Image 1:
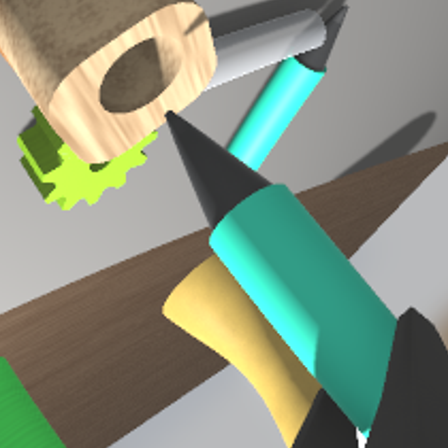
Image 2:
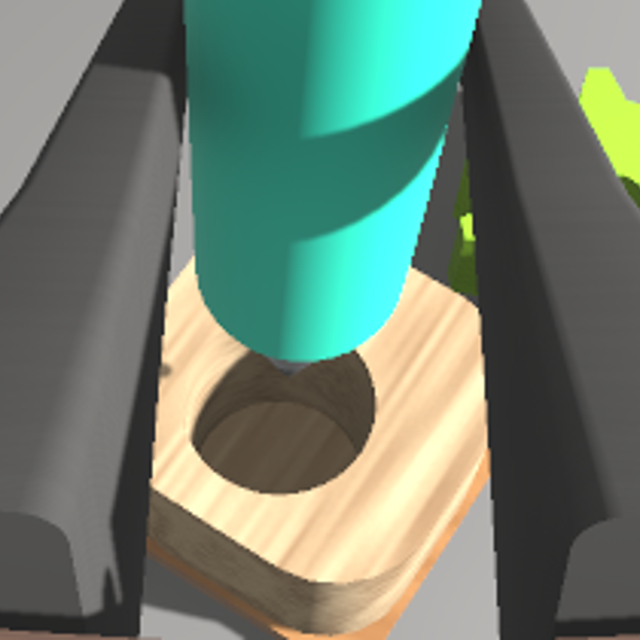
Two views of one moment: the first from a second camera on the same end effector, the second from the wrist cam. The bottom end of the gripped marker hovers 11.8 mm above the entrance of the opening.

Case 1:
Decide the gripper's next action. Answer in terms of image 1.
It's lined up and straight, so guide it straight in.
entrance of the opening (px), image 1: (142, 76)
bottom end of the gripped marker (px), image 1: (168, 113)
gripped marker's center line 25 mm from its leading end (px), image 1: (234, 197)
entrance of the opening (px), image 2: (278, 402)
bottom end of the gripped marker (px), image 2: (288, 367)
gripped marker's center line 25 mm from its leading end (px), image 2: (298, 283)
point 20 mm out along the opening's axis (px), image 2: (279, 342)
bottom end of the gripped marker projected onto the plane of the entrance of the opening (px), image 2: (287, 401)
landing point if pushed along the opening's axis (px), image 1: (140, 79)

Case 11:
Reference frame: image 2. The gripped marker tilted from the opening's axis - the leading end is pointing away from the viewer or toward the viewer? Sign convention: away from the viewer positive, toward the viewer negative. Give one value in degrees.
1

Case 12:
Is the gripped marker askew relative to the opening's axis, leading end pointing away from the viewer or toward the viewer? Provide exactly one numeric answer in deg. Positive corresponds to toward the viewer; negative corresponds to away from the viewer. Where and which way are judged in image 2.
-1
